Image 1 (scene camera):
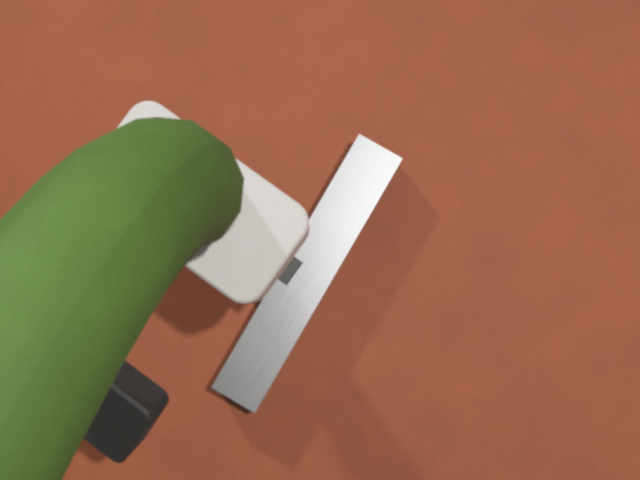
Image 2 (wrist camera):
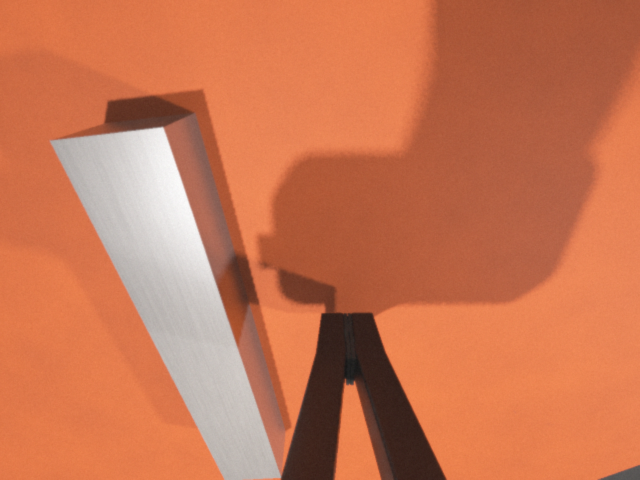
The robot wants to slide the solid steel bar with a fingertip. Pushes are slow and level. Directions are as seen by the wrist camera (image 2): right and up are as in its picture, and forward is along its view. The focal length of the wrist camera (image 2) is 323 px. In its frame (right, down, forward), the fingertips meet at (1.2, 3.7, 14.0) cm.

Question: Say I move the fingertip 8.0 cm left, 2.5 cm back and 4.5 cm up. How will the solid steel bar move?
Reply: It slides, and turns counterclockwise by about 20° (seen from above).
